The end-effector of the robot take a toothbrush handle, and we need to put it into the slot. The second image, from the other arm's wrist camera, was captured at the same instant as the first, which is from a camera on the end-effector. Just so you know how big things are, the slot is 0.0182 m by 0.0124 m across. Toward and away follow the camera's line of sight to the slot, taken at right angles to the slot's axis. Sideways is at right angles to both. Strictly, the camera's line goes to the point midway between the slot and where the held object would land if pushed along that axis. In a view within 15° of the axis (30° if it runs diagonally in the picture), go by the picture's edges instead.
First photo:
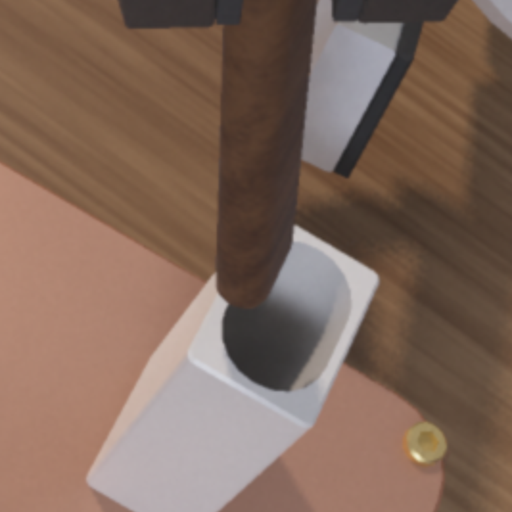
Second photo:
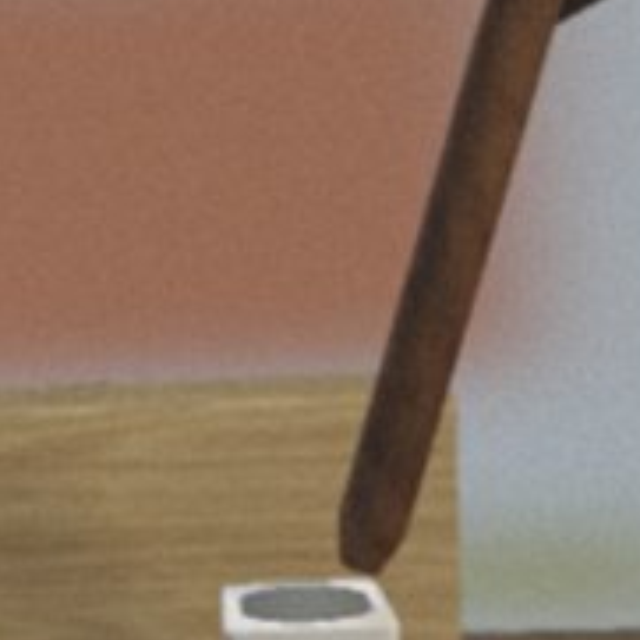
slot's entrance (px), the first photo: (287, 314)
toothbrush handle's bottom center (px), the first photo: (253, 281)
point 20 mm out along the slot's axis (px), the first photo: (358, 236)
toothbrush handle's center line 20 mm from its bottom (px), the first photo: (260, 172)
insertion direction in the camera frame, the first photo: [-0.30, 0.45, 0.84]
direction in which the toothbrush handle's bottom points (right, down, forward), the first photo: [-0.01, 0.57, 0.82]
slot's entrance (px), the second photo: (304, 603)
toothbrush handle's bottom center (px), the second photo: (358, 567)
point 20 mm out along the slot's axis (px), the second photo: (296, 387)
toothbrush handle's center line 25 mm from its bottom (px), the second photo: (434, 304)
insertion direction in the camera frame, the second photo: [0.05, 0.99, 0.16]
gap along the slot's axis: 3.0 mm
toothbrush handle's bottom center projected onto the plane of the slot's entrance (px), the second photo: (359, 599)
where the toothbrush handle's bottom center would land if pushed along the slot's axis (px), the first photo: (244, 292)
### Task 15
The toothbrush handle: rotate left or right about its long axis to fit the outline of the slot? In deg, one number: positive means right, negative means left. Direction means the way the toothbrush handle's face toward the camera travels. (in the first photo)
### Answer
-1
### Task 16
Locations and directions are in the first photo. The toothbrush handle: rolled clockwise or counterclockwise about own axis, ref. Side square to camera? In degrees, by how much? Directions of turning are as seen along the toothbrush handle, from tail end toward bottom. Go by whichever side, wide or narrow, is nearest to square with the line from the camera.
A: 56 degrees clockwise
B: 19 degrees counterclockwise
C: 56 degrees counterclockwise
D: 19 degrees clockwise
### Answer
D
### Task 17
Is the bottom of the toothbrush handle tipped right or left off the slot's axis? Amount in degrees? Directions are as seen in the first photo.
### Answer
17 degrees right
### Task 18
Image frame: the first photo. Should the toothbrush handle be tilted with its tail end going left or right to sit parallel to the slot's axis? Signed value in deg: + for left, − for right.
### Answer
-17
